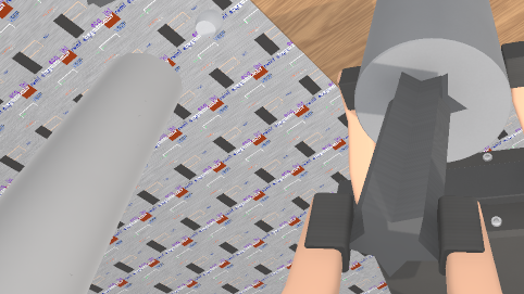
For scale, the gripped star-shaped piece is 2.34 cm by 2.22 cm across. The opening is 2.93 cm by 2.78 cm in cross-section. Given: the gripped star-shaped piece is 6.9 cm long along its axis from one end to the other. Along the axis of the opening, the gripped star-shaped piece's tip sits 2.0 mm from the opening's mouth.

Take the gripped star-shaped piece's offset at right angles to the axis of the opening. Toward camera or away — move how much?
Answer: 4.2 mm away from the camera.
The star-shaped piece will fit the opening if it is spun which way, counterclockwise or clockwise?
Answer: counterclockwise
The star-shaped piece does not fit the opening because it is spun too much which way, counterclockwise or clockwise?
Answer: clockwise
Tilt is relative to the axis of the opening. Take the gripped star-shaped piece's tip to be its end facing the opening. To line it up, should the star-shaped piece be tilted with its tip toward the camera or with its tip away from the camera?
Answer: Tilt it 6° with its tip toward the camera.
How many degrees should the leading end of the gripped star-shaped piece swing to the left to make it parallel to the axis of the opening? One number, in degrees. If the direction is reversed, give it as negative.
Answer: 5
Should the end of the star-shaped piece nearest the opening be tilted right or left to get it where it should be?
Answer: left
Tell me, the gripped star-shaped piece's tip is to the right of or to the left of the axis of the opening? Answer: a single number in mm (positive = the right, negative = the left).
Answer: -2.9
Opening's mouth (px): (427, 102)
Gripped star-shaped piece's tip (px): (420, 96)
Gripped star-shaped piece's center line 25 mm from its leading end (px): (412, 136)
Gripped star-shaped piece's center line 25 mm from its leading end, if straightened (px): (418, 142)
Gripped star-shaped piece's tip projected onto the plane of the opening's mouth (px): (420, 93)
